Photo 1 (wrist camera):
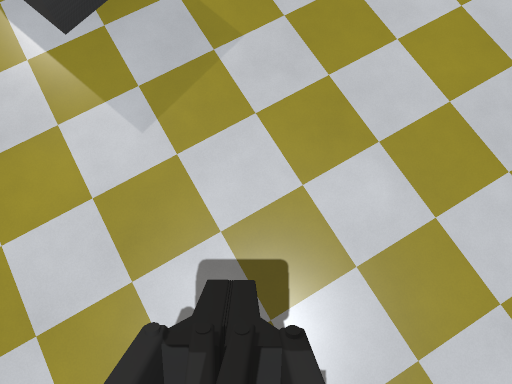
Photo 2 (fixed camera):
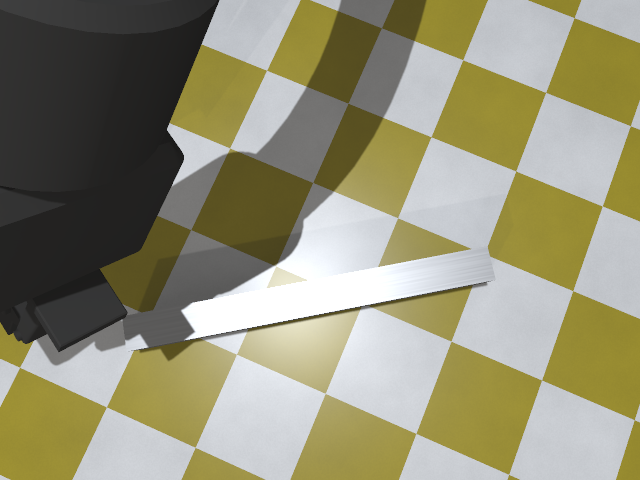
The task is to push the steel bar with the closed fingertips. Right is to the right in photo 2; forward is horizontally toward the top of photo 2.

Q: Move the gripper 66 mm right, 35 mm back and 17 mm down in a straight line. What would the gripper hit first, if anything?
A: Nothing
